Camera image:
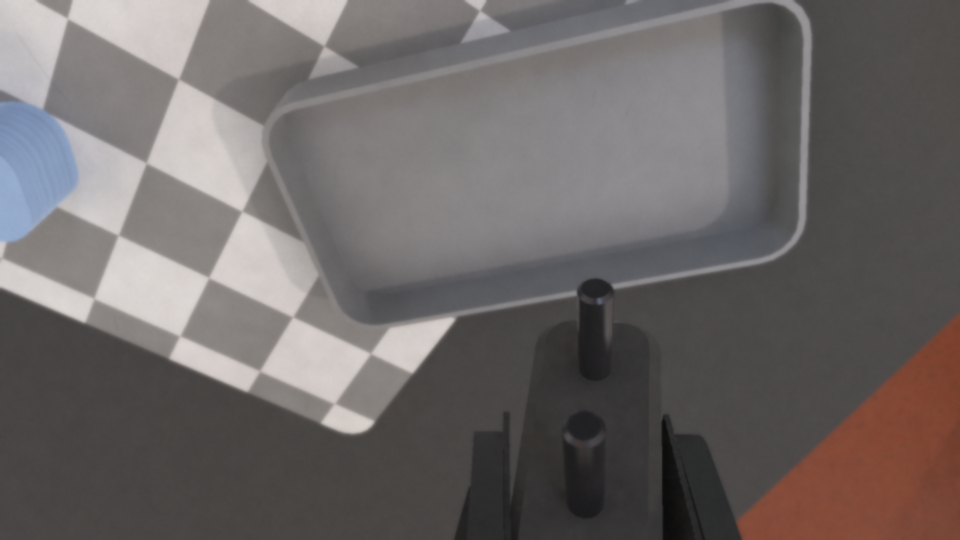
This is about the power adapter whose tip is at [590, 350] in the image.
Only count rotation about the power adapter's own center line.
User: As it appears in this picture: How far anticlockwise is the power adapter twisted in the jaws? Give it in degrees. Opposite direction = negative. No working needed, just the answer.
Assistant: -9
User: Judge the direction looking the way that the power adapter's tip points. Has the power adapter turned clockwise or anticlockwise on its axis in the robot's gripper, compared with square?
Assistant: Anticlockwise
